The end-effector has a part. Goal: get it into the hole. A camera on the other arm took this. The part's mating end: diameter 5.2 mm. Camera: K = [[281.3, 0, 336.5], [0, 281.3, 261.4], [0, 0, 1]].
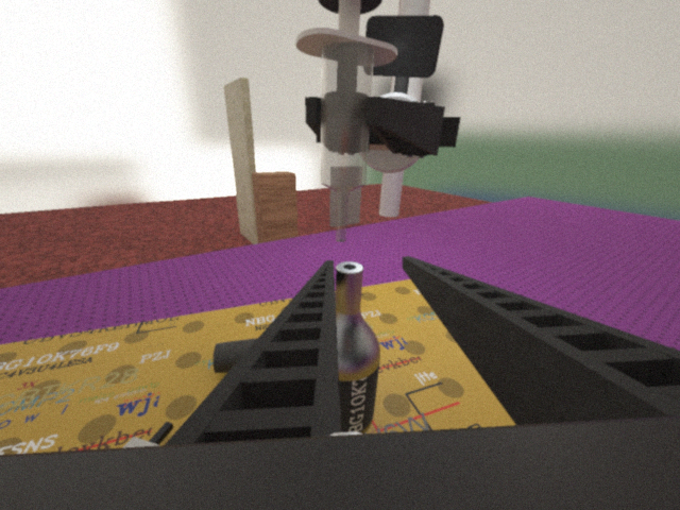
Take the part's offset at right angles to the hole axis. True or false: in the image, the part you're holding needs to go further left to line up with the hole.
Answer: False
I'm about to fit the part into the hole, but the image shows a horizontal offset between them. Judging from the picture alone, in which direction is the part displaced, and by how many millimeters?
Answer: Left, 4.4 mm.
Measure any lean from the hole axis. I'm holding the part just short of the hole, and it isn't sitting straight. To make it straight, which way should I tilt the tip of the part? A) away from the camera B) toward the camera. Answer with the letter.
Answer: A
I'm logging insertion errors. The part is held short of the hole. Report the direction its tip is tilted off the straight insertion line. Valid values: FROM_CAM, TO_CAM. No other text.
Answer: TO_CAM
